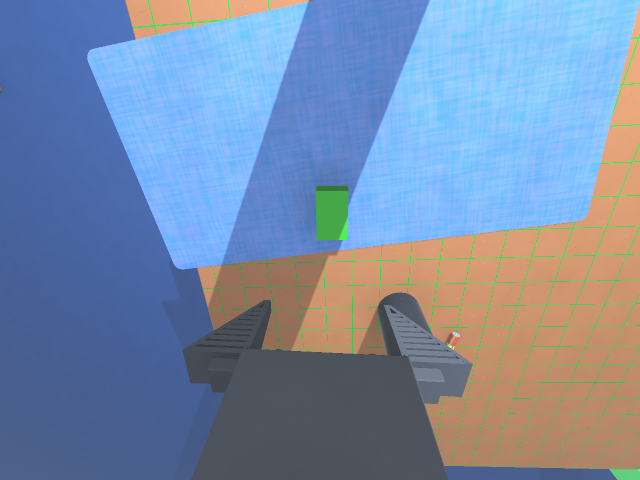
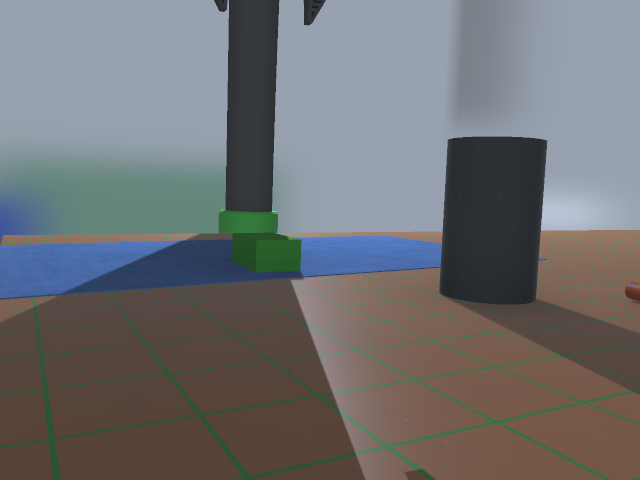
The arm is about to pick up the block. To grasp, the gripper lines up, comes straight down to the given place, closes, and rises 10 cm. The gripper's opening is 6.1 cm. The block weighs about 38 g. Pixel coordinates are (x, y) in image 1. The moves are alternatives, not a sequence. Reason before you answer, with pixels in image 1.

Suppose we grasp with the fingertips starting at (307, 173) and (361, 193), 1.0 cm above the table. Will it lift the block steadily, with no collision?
Way in: clear.
The fingers overlap it by 1.2 cm from their tips.
They meet a corner or a slope.
That's too steep for friction to hold.
Answer: No

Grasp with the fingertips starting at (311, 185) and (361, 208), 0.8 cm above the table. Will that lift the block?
Way in: clear.
The fingers overlap it by 1.4 cm from their tips.
Width at the pads: 3.9 cm
Once gripped, the pads press on it about 10° from head-on.
Weight: about 38 g
Center of mass: (332, 212), 2.0 cm horizontally from the middle of where it's gripped
The pads can hold that.
Answer: Yes

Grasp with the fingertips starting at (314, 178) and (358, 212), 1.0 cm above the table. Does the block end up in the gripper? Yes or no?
Way in: clear.
The fingers overlap it by 1.2 cm from their tips.
They meet a corner or a slope.
That's too steep for friction to hold.
Answer: No

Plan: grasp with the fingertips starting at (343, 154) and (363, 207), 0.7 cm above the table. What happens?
Way in: clear.
Between the pads: nothing. They close 0.4 cm to the side of it.
Answer: The fingers miss it, and close on air.

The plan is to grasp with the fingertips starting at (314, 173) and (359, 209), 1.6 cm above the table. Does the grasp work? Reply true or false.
Way in: clear.
The fingers overlap it by 0.6 cm from their tips.
They meet a corner or a slope.
That's too steep for friction to hold.
Answer: false

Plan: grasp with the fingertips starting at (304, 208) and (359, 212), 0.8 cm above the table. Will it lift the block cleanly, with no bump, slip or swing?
Way in: clear.
The fingers overlap it by 1.4 cm from their tips.
Width at the pads: 3.4 cm
Once gripped, the pads press on it head-on.
Weight: about 38 g
Center of mass: (332, 212), 0.2 cm horizontally from the middle of where it's gripped
The pads can hold that.
Answer: Yes

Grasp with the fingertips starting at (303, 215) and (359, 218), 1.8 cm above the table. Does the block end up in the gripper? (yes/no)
Way in: clear.
The fingers overlap it by 0.4 cm from their tips.
Width at the pads: 3.3 cm
Once gripped, the pads press on it head-on.
Weight: about 38 g
Center of mass: (332, 212), 0.3 cm horizontally from the middle of where it's gripped
The pads can hold that.
Answer: yes

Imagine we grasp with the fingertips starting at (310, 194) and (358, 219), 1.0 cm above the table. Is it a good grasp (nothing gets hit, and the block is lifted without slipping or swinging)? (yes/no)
Way in: clear.
The fingers overlap it by 1.3 cm from their tips.
Width at the pads: 4.1 cm
Once gripped, the pads press on it about 20° from head-on.
Weight: about 38 g
Center of mass: (332, 212), 0.7 cm horizontally from the middle of where it's gripped
The pads can hold that.
Answer: yes
